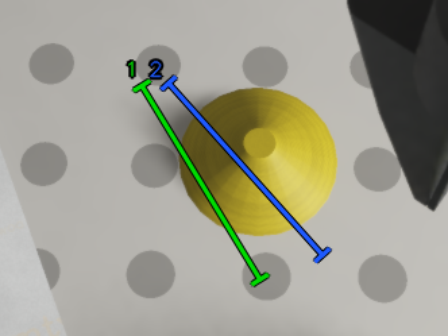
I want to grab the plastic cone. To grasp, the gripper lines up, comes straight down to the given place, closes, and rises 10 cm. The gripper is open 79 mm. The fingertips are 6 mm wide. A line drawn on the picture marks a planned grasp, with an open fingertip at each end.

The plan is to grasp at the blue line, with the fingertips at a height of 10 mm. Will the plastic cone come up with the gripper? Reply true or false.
false
